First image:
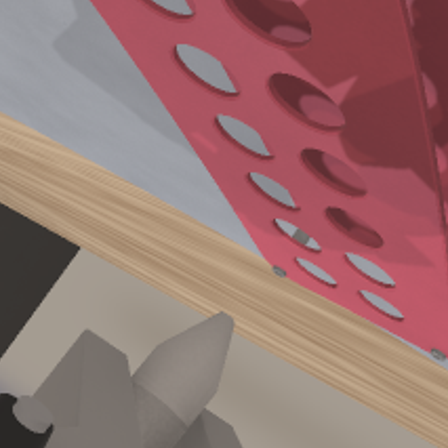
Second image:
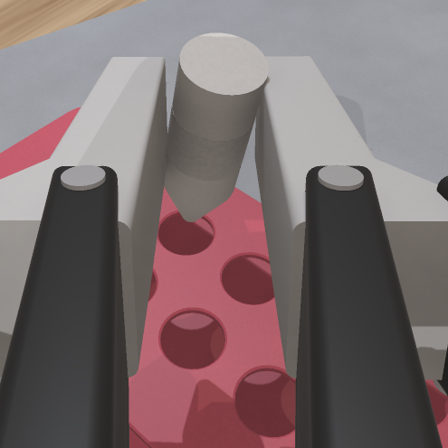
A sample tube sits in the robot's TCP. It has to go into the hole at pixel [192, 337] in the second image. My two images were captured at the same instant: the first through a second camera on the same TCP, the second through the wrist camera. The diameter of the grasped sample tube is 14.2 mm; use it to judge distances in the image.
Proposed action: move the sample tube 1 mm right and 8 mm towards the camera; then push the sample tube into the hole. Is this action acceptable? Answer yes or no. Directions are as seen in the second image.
No. Tilt the sample tube's rear end 7 degrees left and 8 degrees away from the camera, pivoting on its tip. Then make that move, and push it straight in.
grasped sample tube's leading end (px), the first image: [227, 317]
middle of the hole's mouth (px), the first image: [332, 174]
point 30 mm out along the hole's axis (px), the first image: [248, 306]
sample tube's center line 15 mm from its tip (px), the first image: [179, 378]
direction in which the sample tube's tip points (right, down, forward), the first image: [0.65, -0.72, 0.22]
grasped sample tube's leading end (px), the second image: [190, 214]
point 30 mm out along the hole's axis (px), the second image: [194, 253]
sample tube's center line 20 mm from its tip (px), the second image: [204, 153]
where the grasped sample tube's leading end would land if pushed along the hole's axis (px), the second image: [189, 307]
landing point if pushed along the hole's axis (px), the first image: [316, 181]
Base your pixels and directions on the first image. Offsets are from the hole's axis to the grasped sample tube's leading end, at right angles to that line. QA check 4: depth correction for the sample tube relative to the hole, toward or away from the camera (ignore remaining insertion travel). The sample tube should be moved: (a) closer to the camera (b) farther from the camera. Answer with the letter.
a
